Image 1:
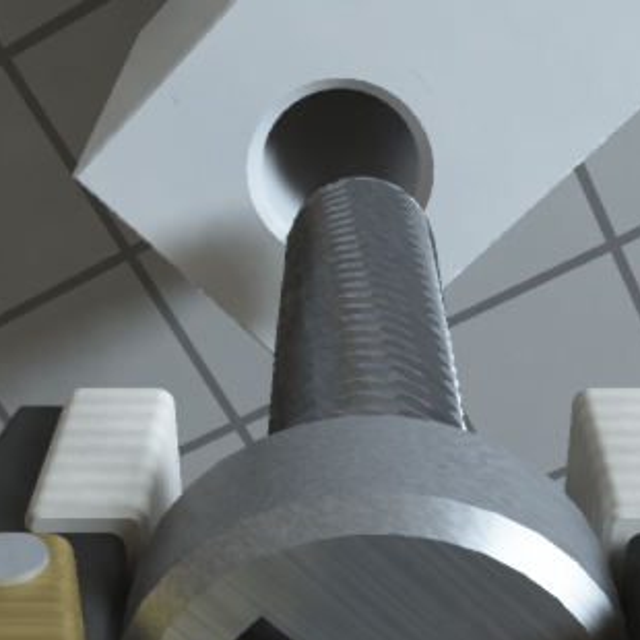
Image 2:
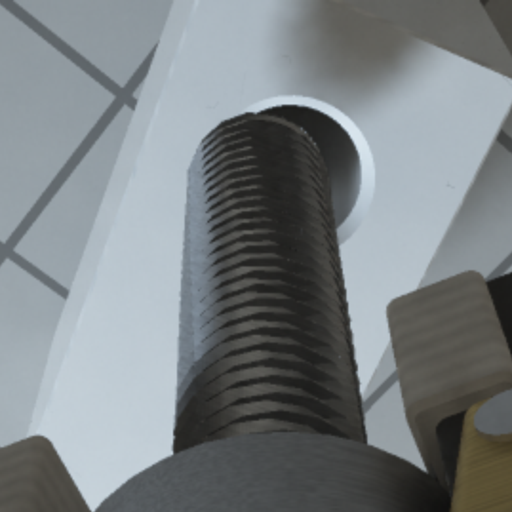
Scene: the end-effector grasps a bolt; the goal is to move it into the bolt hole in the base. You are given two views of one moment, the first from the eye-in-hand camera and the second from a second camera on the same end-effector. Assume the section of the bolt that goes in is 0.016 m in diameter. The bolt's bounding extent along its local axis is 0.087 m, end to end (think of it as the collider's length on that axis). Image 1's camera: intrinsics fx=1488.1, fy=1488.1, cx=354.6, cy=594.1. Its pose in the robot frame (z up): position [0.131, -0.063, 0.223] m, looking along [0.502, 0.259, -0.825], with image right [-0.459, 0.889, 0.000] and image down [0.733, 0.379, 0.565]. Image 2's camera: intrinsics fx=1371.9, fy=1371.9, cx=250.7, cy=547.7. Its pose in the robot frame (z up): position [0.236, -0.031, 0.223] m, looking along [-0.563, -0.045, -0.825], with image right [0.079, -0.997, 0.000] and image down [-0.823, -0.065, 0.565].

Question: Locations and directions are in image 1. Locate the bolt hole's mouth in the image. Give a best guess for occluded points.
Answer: [340, 173]
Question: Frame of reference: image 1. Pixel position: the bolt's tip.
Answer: [360, 247]
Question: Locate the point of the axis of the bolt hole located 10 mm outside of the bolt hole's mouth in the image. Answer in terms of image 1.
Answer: [339, 205]
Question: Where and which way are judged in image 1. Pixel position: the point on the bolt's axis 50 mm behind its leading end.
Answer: [366, 454]
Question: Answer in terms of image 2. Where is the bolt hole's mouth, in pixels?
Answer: [289, 182]
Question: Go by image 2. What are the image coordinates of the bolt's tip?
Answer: [257, 179]
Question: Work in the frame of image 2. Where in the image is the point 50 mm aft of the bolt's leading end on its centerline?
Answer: [268, 415]
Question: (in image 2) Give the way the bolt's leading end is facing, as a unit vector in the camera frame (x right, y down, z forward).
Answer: [-0.02, -0.61, 0.79]
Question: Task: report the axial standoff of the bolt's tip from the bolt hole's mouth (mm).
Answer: 9.4 mm
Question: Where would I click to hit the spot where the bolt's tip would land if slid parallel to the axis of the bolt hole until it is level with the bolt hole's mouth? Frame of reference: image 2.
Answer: [257, 151]
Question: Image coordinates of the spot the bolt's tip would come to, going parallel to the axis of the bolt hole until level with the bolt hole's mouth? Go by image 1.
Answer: [360, 216]
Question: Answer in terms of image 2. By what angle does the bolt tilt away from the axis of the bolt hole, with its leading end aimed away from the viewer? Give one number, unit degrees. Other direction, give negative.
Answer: -3
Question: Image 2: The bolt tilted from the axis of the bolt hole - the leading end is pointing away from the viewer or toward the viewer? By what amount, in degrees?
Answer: toward, 3 degrees
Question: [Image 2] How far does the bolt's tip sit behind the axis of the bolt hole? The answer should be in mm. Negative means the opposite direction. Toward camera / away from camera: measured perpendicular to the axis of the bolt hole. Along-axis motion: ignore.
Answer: -3.8
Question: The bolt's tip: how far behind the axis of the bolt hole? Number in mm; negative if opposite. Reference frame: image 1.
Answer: 4.9
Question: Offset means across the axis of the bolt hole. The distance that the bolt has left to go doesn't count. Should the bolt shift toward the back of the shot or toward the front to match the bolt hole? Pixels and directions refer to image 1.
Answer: Toward the front
